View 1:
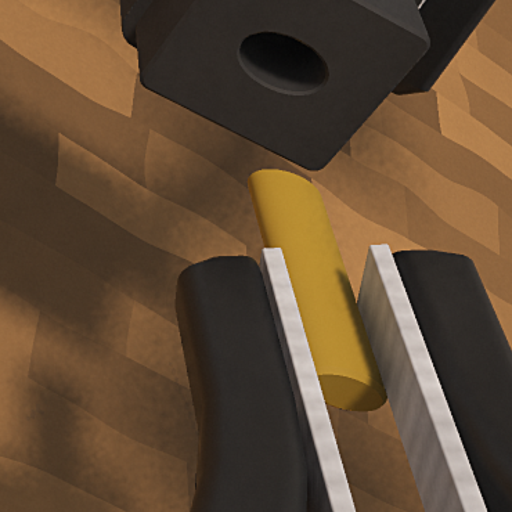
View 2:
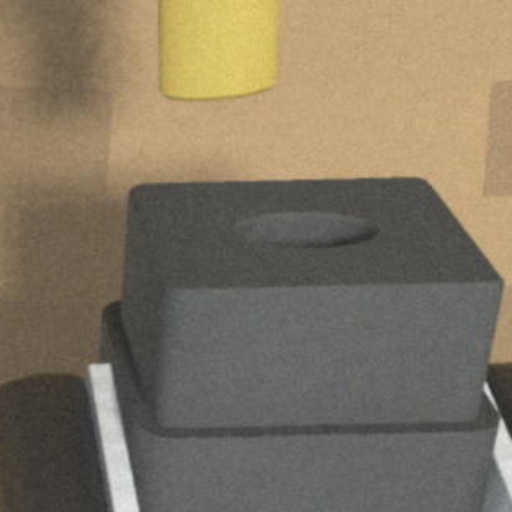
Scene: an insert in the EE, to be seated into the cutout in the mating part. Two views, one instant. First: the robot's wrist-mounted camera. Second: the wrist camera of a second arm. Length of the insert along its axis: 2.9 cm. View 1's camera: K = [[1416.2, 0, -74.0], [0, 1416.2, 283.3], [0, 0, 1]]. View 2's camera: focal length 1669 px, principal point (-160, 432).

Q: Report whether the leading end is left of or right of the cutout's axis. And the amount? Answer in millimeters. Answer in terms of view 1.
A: 2.5 mm left
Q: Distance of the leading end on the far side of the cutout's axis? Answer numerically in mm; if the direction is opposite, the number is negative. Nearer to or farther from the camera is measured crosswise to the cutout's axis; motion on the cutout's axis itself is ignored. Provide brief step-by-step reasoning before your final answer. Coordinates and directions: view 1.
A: View 1: leading end at (283, 188), cutout at (283, 63)
View 2: leading end at (217, 91), cutout at (306, 229)
Let g be the gap along the axis, d the offset away from view 1's camera, and s the offset to the right in view 1
s ≈ -2.5 mm
In view 1 it looks 12.4 mm out along the axis: 0.53 g + 0.85 d + 0.01 s = 12.4
In view 2 it looks 9.6 mm out along the axis: 0.91 g + 0.19 d - 0.36 s = 9.6
Solving: g = 7.5 mm, d = 10.0 mm
=> +10.0
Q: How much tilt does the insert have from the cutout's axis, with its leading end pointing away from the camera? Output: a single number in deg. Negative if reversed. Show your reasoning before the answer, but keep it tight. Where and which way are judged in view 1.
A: If it were straight, the insert would be seen about 37° from end-on
It's seen about 40° from end-on
Its back end leans 40 - 37 = 3° away from the camera, so its leading end points towards the camera
=> -3
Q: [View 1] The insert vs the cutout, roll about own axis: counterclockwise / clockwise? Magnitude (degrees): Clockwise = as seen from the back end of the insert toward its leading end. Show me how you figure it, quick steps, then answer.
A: Across its leading end, its midline runs from (273, 200) to (294, 176)
Matched to the cutout, that would run from (273, 200) to (294, 176)
So it's rolled about 0°
=> 0°
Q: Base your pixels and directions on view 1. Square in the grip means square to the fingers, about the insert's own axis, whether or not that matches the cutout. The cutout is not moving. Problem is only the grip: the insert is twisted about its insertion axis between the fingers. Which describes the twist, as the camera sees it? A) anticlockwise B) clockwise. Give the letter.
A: B
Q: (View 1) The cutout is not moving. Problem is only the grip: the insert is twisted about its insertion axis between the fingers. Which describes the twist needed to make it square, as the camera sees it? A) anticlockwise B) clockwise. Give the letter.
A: A
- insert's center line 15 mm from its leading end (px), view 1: (313, 286)
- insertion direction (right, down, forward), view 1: [0.07, -0.64, 0.77]
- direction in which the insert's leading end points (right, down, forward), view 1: [0.00, -0.67, 0.74]
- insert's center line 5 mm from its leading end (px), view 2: (218, 27)
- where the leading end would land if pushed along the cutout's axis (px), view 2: (209, 184)
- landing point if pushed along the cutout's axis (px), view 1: (275, 147)
